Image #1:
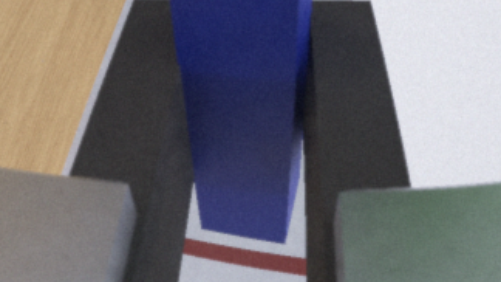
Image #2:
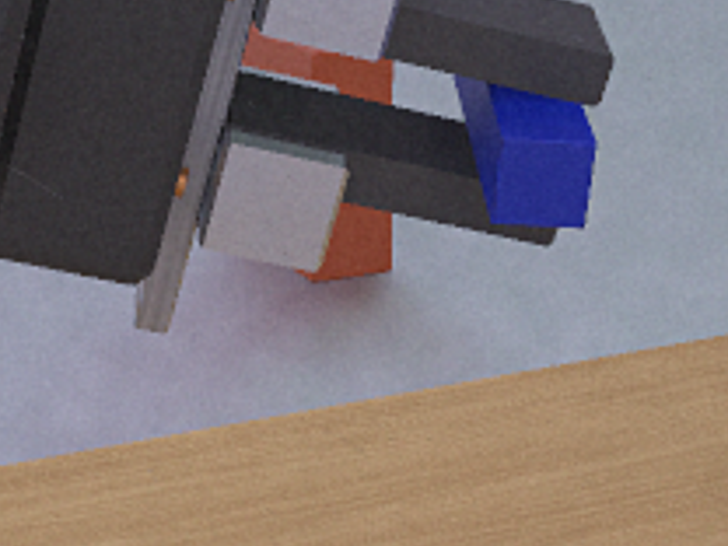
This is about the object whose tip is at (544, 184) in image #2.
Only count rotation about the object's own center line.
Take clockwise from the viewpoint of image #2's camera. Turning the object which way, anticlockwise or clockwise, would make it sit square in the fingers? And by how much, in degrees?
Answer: Clockwise, 10°
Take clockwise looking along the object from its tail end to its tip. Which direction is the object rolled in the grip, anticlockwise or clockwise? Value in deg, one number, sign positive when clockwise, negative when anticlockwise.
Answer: 10
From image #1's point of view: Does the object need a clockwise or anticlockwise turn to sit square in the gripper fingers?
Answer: Anticlockwise
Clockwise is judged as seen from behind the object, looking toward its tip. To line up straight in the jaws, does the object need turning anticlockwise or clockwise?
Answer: Anticlockwise
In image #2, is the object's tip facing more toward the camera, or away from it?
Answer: Toward
